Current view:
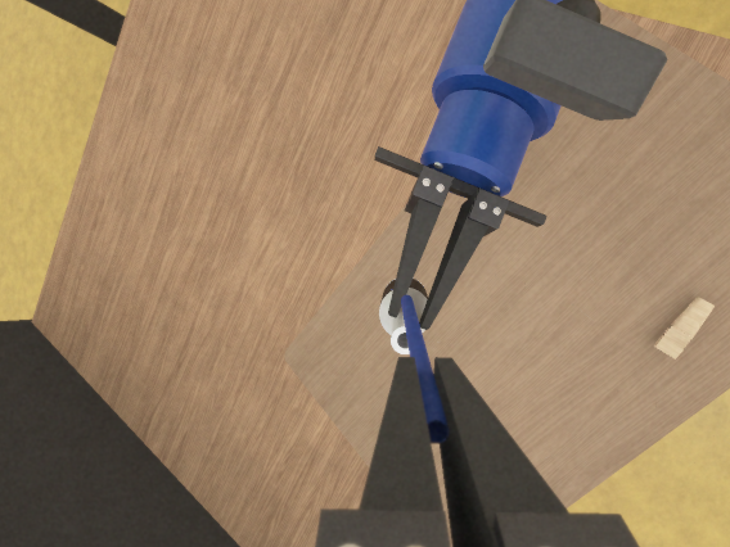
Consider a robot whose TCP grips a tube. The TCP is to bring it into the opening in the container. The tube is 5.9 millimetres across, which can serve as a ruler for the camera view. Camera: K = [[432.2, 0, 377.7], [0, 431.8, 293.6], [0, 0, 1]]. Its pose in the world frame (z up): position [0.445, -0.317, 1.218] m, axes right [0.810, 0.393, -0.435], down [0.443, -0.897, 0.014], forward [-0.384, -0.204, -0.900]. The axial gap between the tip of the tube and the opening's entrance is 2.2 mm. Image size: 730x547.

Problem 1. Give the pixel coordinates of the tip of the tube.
[406, 300]
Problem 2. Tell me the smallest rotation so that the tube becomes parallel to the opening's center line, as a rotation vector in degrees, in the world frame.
[0, -3, 0]
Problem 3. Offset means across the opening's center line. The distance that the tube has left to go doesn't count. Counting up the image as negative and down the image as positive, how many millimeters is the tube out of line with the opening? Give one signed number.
-21.5 mm
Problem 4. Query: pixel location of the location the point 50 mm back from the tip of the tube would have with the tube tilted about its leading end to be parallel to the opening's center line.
[407, 328]
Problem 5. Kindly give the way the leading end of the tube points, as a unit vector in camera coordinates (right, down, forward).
[0.01, -0.23, 0.97]
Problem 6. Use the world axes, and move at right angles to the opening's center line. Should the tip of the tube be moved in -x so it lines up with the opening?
no
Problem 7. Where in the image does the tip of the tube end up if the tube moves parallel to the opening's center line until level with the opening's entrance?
[406, 299]
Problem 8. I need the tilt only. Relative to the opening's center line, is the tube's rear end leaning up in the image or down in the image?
down
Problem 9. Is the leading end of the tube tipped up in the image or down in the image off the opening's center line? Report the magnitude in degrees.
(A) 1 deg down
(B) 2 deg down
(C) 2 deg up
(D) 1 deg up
C
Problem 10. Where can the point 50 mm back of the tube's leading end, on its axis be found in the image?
[413, 331]
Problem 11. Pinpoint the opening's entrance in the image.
[405, 340]
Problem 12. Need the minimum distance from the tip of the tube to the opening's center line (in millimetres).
21.5 mm
